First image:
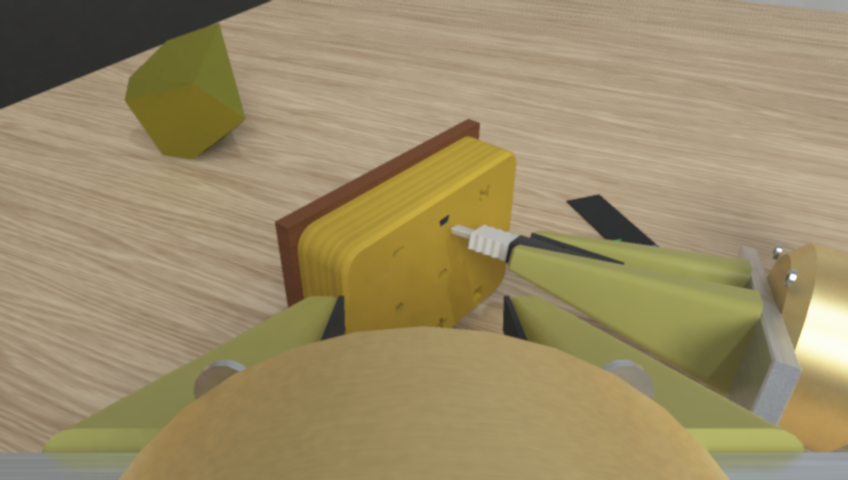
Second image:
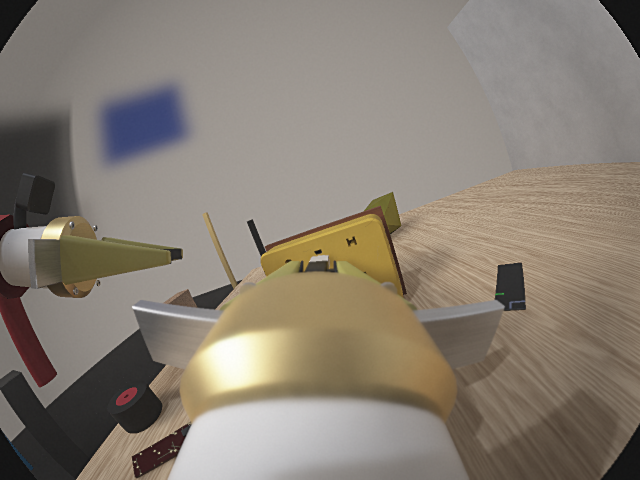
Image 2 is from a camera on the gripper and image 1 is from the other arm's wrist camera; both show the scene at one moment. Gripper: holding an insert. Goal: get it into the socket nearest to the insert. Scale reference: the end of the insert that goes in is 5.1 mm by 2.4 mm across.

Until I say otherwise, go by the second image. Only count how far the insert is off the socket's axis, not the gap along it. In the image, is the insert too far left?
No
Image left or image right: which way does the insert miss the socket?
Image right
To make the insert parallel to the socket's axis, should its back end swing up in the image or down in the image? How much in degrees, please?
3° down
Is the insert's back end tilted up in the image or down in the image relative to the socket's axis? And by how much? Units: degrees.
3° up
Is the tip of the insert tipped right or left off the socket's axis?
Left
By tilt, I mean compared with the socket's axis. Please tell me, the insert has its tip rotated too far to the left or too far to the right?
Too far to the left.
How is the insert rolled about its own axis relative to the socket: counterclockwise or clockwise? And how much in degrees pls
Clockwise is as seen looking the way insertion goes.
Can't tell exactly from this view: somewhere between 26° clockwise and 3° counterclockwise. I'd look again from closer, or from another side.
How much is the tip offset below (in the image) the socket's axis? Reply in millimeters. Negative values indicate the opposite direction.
+2.3
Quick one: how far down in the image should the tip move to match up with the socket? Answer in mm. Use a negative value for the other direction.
-2.3
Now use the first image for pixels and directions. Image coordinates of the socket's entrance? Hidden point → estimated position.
(444, 220)
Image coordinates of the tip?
(454, 229)
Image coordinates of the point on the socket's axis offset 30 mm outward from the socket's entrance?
(514, 252)
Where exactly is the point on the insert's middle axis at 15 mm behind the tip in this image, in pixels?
(491, 241)
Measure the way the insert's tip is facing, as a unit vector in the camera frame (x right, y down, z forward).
[-0.86, -0.30, 0.41]
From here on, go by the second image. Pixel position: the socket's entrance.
(318, 252)
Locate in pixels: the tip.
(321, 256)
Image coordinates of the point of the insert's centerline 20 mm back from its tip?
(319, 265)
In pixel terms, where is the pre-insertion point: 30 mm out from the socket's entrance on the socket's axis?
(306, 267)
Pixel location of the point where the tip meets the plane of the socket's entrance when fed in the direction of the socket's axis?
(322, 255)
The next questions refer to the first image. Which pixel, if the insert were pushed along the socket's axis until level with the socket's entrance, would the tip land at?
(447, 226)
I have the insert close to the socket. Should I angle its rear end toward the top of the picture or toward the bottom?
Bottom
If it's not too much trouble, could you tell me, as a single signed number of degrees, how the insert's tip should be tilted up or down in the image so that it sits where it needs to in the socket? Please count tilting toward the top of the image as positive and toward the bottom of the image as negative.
+6°
